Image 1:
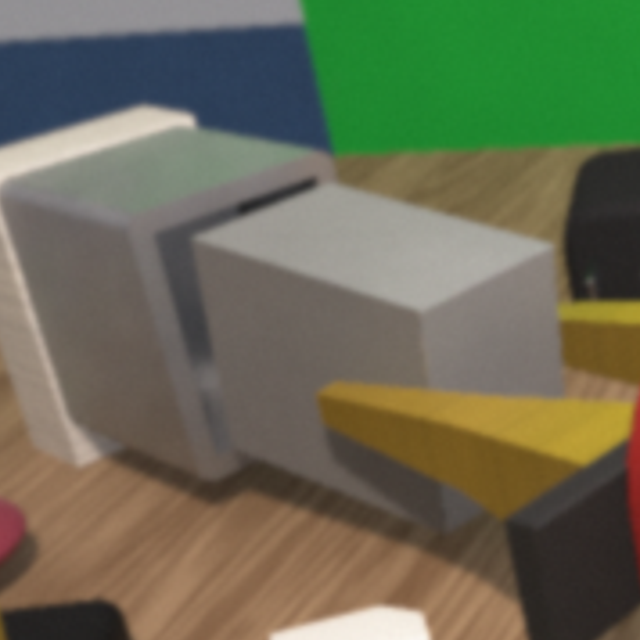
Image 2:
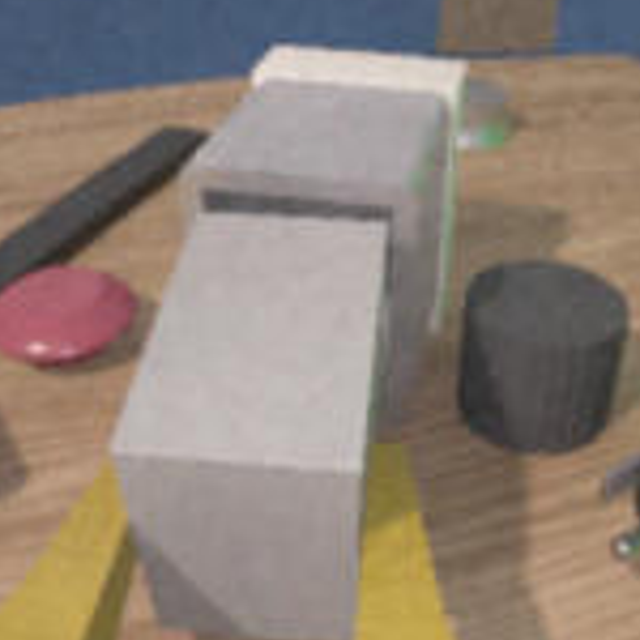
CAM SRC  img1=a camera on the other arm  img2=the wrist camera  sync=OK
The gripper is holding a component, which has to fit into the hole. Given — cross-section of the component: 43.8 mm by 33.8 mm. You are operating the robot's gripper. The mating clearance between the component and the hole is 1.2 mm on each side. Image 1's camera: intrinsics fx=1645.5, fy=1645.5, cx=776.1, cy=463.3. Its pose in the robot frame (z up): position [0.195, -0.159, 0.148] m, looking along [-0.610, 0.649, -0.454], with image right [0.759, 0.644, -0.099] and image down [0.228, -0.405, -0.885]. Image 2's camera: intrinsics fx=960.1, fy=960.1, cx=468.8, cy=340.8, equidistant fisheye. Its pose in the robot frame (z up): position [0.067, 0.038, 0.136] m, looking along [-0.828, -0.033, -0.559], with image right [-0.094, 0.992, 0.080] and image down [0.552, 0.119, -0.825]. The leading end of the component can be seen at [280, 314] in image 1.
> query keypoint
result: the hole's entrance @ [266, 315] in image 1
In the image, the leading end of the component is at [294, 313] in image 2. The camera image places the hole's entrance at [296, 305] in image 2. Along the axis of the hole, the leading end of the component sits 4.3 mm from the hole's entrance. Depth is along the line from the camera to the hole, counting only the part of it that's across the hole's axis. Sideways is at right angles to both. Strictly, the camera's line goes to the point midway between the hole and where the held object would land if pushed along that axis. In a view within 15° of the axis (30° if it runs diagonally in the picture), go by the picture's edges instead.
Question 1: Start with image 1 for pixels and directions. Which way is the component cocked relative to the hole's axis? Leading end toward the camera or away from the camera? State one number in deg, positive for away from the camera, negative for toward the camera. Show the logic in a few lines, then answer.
Leading end at [280, 314]
50 mm back along its center line: [470, 378]
If it were straight, that would be at [443, 362]
The difference has a component of 32.6 px away from the camera
At about 4.31 px/mm, that's 32.6 / 4.31 = 7.6 mm
Its rear end leans asin(7.6 / 50) = 9° that way, so its leading end points toward the camera
So: -9
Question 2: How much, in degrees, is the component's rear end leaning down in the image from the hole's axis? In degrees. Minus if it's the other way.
2
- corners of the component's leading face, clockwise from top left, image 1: [190, 237], [329, 182], [359, 380], [231, 447]
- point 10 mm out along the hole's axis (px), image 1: [296, 324]
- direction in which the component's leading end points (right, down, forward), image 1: [-0.83, -0.28, 0.48]
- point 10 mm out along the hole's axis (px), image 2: [283, 333]
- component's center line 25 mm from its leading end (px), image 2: [275, 406]
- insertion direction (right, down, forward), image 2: [0.09, -0.55, 0.83]
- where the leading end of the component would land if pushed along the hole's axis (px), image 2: [299, 301]
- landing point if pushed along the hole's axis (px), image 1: [268, 310]
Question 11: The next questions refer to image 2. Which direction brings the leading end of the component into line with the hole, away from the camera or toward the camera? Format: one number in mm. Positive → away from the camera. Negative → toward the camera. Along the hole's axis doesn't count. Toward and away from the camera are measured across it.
1.1
